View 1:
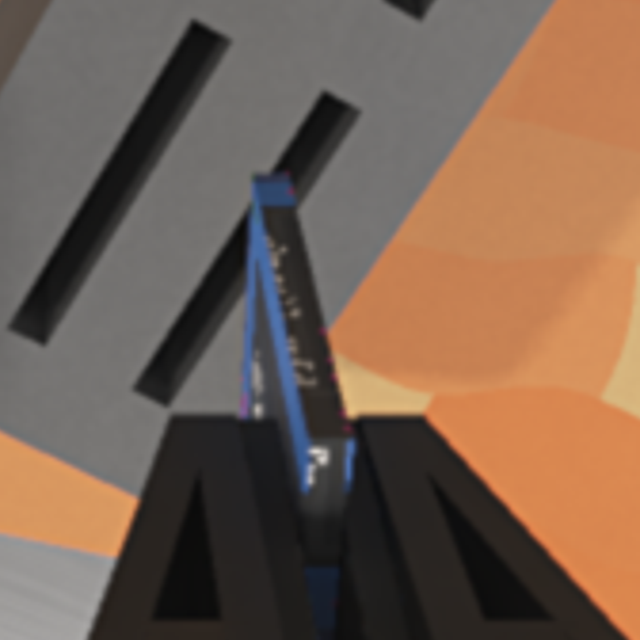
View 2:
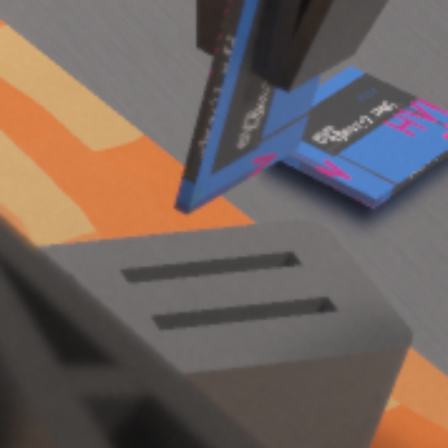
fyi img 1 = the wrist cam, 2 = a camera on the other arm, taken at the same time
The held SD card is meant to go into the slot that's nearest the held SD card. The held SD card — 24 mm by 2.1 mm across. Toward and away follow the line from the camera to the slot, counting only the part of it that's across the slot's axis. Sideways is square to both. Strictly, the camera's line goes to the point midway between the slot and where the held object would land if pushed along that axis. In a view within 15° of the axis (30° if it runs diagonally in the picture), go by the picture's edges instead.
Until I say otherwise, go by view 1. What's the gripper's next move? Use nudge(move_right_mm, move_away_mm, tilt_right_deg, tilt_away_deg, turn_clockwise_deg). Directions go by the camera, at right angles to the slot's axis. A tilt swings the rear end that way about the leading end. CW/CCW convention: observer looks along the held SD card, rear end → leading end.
nudge(-0.2, 0.0, -1, 0, 29)
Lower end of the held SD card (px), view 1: (260, 355)
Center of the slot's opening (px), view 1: (242, 255)
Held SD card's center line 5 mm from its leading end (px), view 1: (267, 394)
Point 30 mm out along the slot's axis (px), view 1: (274, 481)
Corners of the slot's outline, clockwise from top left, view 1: (323, 89), (363, 110), (168, 408), (130, 390)
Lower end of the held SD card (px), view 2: (236, 178)
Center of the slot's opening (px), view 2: (211, 267)
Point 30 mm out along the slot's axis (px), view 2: (267, 82)
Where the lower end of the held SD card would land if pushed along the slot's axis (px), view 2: (210, 266)
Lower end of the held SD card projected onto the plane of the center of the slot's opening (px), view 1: (245, 255)
